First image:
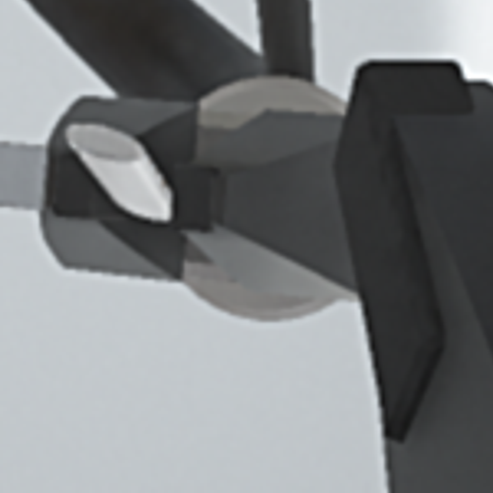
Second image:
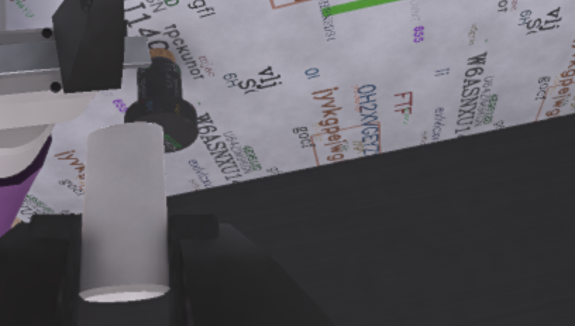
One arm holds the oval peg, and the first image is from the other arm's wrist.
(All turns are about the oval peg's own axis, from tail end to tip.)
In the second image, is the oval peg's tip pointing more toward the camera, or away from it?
away
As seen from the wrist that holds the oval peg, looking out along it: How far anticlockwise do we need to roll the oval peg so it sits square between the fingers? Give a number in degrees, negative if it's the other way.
-12.7
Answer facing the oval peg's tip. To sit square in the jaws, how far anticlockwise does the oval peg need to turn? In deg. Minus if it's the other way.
12.7
